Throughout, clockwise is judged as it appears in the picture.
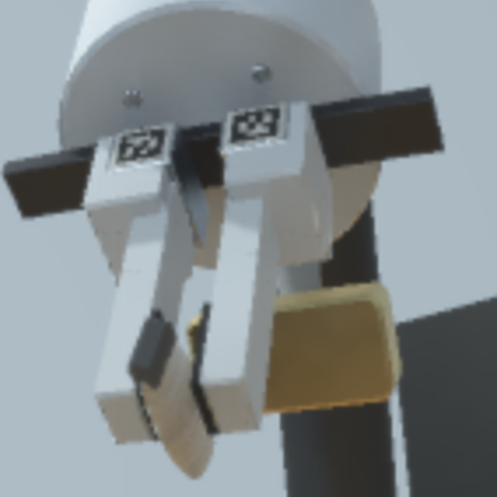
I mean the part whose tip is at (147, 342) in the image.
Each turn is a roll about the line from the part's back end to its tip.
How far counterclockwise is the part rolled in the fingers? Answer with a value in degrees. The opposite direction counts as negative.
-20.0
